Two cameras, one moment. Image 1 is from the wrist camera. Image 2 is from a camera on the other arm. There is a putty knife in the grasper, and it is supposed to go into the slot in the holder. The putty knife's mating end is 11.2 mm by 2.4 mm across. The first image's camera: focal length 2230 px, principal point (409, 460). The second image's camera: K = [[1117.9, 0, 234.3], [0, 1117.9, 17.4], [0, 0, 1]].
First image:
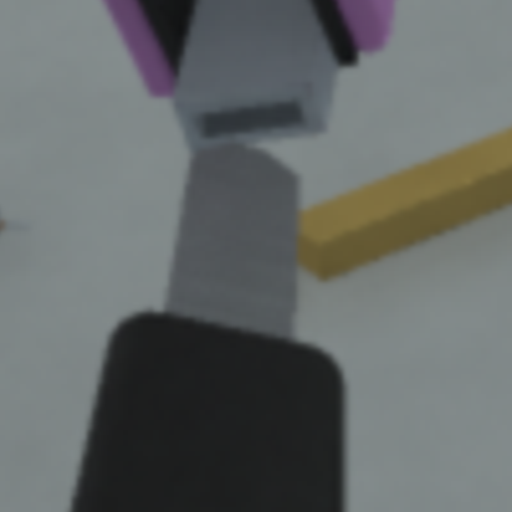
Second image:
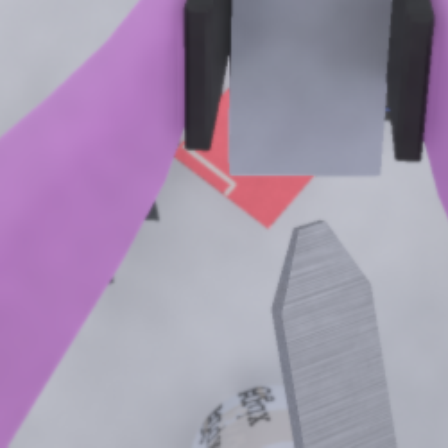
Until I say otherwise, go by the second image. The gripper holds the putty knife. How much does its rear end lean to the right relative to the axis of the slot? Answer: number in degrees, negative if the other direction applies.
+12

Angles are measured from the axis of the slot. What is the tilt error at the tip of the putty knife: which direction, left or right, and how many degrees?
Left, 12°

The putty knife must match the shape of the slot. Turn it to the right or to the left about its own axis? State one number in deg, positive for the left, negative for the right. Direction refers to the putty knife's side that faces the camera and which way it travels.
+27

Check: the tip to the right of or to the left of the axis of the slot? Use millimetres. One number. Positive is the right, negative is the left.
+1

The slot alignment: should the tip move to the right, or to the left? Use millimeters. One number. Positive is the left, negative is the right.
+1

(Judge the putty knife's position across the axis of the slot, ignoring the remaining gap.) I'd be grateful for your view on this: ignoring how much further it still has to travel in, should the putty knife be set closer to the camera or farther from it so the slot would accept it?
farther

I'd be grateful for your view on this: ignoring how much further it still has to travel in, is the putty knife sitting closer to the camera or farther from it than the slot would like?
closer

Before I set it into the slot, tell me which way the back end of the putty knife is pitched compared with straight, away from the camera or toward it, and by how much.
Toward the camera by 17°

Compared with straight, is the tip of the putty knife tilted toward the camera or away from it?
The tip is tilted 17° away from the camera.

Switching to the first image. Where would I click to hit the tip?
(246, 150)

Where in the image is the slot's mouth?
(248, 119)

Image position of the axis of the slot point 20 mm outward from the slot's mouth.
(224, 238)

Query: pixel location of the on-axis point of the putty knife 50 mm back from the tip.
(227, 335)

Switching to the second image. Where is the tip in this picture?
(309, 224)

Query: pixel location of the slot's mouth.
(302, 161)

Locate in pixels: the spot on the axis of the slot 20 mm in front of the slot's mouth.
(295, 317)

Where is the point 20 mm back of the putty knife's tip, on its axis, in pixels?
(339, 402)

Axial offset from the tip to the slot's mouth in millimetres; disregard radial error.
7 mm

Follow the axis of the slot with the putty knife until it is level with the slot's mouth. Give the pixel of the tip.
(312, 167)

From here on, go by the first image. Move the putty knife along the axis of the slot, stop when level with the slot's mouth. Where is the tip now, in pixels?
(254, 110)

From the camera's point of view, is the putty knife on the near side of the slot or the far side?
The near side.

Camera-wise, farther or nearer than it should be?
Nearer
